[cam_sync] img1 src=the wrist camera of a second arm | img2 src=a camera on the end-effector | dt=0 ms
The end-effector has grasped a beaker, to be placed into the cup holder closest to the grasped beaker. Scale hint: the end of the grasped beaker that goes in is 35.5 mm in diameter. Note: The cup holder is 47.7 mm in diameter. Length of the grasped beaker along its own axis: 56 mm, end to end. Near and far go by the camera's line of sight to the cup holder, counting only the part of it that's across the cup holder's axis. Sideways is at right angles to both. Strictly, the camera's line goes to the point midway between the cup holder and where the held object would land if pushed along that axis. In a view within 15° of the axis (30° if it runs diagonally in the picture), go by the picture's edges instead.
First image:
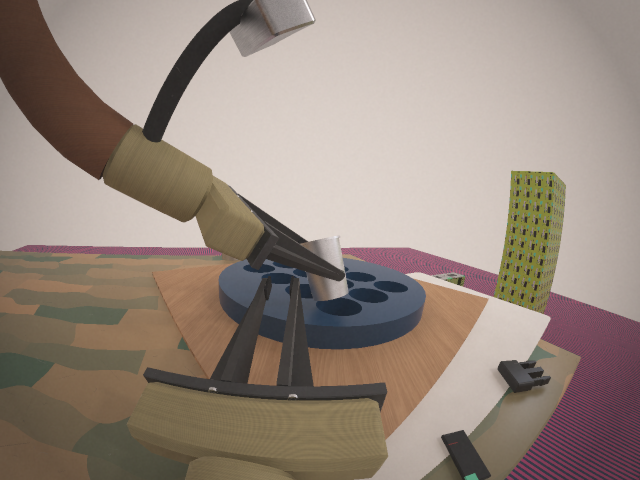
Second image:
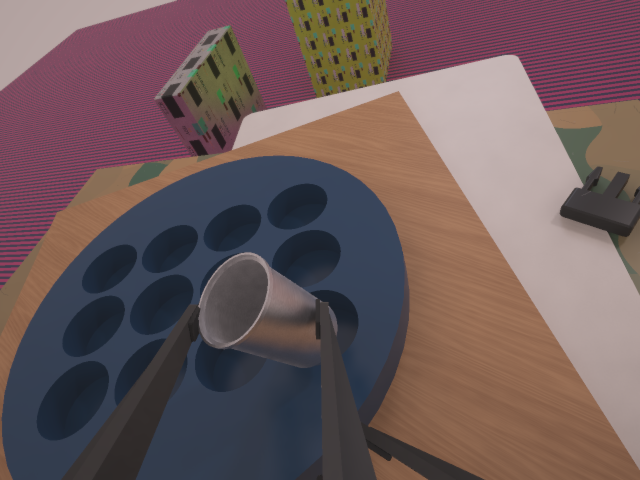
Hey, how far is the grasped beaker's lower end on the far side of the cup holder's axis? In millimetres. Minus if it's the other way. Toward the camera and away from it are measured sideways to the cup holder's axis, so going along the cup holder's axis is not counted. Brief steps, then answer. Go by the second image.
The second image: bottom at [309, 333], cup holder at [317, 325]
The first image: bottom at [330, 295], cup holder at [339, 305]
Let g be the gap along the axis, d the offset away from the second image's camera, and s the offset to the right in the second image
s ≈ -6.2 mm
In the second image it looks -1.2 mm out along the axis: 0.55 g + 0.83 d + 0.02 s = -1.2
In the first image it looks 9.0 mm out along the axis: 0.92 g + 0.37 d - 0.13 s = 9.0
Solving: g = 12.9 mm, d = -9.8 mm
=> -9.8
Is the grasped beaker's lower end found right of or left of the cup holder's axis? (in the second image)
Left
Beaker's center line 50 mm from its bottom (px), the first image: [319, 246]
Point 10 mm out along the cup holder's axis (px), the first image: [340, 296]
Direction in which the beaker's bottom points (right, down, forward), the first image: [0.22, 0.98, -0.03]
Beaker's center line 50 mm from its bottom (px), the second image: [241, 302]
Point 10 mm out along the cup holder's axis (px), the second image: [312, 316]
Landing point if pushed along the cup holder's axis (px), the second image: [316, 344]
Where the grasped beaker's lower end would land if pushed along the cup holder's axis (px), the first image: [329, 307]
